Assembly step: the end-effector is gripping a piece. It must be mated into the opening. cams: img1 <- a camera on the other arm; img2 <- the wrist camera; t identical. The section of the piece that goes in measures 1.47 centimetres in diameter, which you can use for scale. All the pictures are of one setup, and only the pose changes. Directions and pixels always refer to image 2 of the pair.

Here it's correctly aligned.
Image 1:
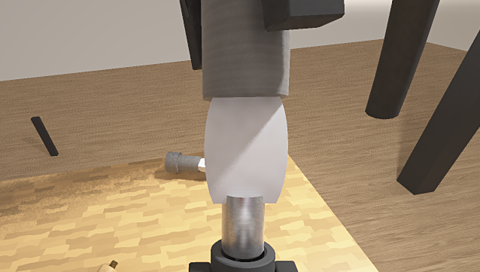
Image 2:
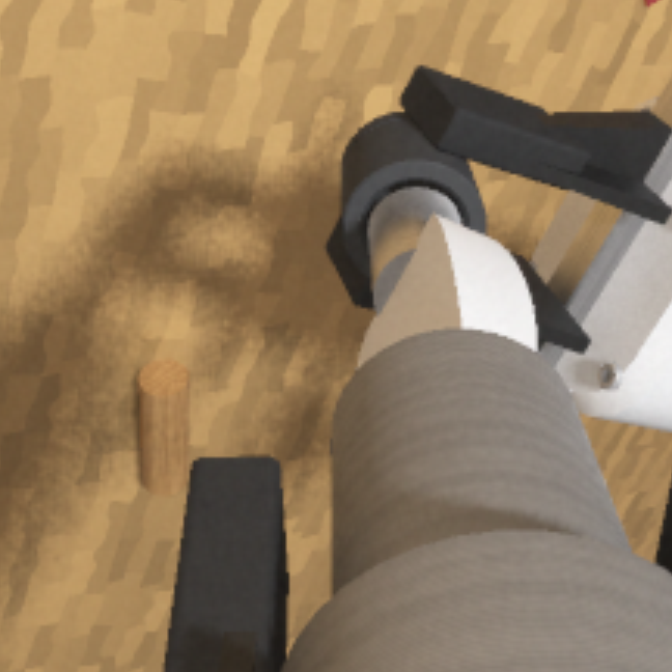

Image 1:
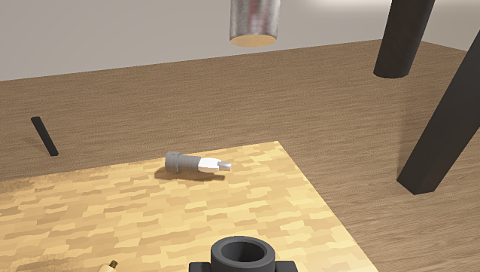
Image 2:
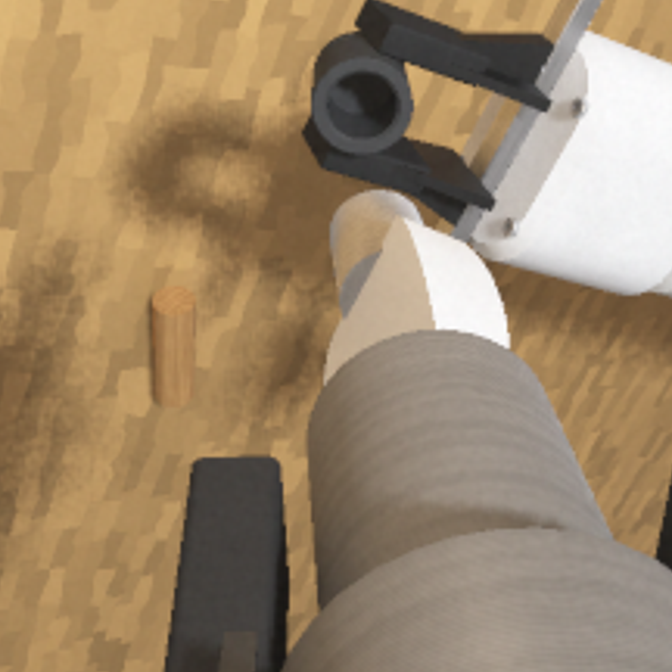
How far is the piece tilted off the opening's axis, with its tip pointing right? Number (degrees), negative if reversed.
-4
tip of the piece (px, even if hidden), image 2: (376, 231)
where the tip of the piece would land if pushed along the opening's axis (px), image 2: (361, 94)

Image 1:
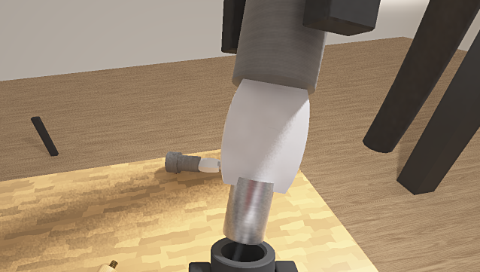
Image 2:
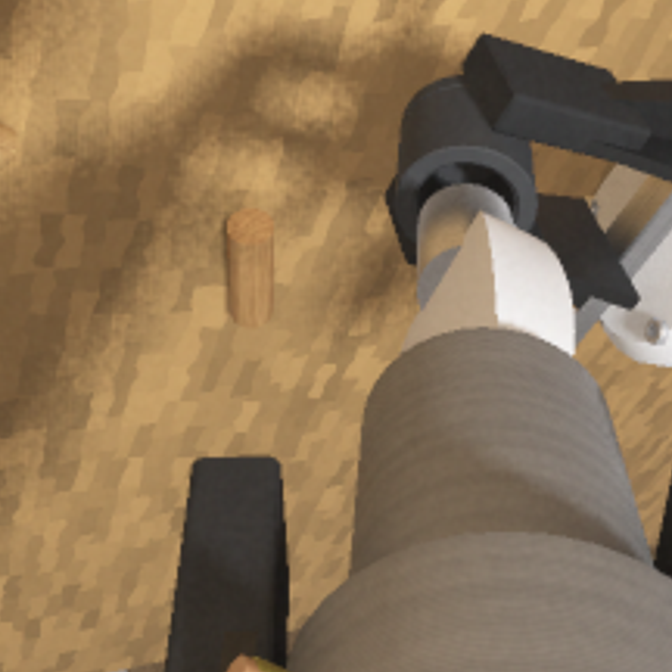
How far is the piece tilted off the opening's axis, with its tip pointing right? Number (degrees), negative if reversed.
-2
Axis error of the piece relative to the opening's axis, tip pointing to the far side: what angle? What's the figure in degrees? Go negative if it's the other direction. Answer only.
11
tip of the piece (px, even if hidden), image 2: (465, 225)
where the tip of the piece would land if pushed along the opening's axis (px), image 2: (464, 206)

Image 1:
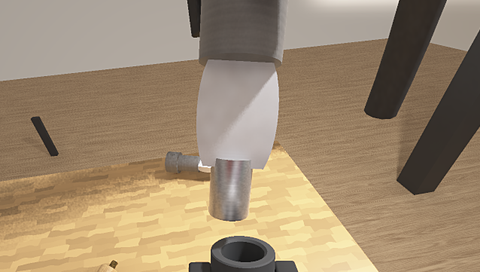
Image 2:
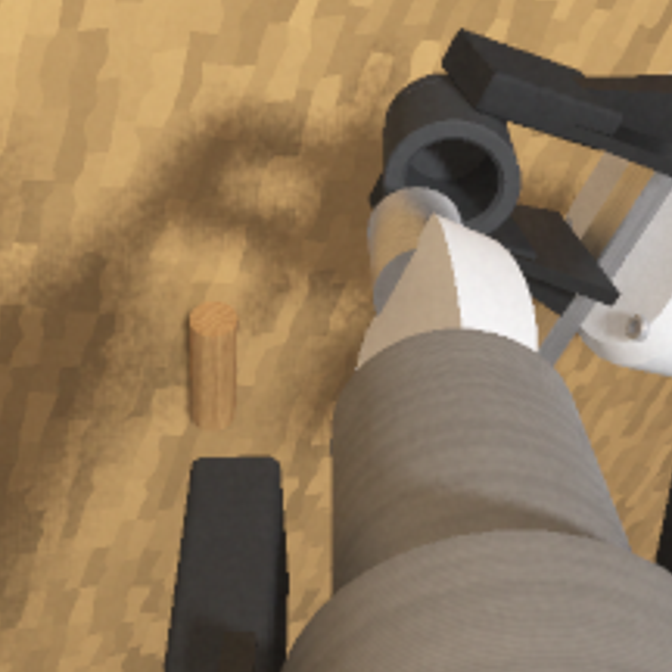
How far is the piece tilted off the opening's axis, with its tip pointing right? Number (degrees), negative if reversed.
-3
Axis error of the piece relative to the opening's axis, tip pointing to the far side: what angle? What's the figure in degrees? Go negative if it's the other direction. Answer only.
2
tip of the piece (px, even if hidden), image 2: (414, 229)
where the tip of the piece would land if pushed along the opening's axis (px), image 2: (412, 195)

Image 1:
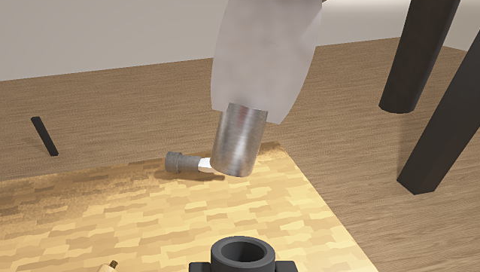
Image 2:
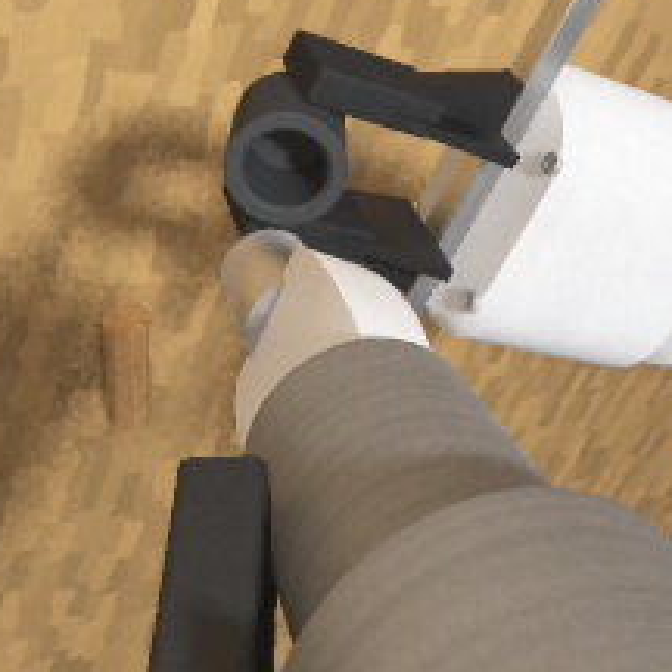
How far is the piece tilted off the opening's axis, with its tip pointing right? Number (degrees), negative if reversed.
-14
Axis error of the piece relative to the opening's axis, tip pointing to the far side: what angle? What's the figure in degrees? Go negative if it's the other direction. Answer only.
9
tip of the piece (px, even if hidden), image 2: (266, 272)
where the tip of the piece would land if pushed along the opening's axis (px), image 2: (275, 191)

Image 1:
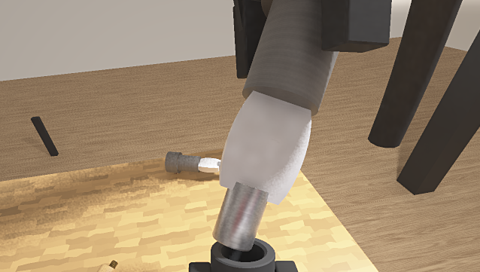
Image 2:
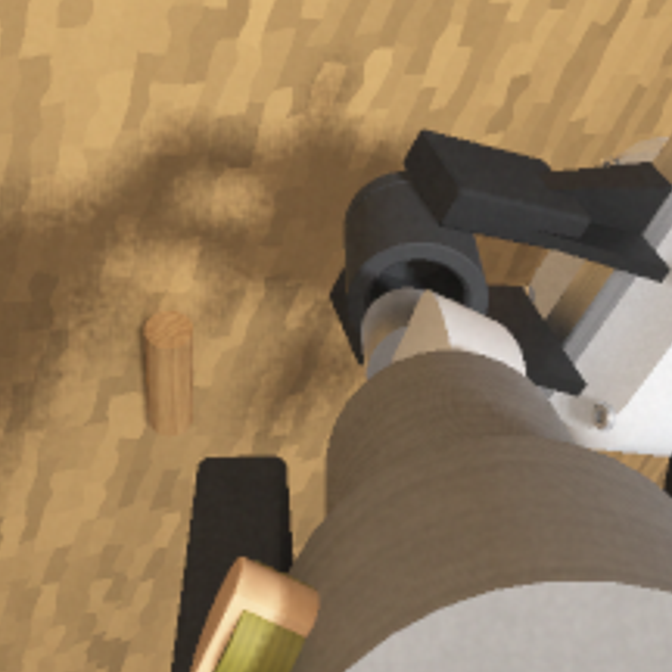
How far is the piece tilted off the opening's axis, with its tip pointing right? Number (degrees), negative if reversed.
-3
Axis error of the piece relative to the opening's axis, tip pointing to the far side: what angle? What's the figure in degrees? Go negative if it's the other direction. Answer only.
21
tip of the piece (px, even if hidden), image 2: (406, 332)
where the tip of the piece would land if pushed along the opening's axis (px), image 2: (405, 322)
